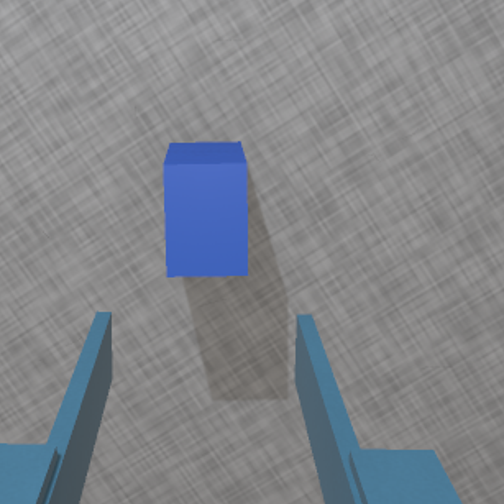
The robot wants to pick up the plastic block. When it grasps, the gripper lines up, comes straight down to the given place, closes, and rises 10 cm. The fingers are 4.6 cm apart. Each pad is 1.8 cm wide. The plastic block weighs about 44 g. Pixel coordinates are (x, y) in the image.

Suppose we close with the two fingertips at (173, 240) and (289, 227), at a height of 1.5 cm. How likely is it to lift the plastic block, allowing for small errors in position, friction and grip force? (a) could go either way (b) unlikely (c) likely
a
